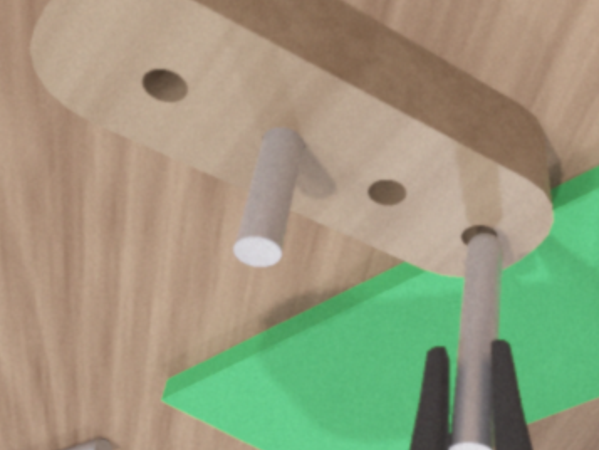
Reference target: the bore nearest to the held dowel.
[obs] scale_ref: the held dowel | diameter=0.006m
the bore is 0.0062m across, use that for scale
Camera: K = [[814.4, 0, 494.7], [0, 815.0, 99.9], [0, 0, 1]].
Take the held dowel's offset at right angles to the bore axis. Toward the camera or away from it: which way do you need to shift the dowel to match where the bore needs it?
Away
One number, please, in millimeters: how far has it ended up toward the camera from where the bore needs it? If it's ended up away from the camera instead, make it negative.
+1.4 mm
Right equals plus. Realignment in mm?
-1.1 mm
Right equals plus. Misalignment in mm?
1.1 mm
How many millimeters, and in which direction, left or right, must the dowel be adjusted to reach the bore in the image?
1.1 mm, left
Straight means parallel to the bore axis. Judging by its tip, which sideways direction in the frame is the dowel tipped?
Right
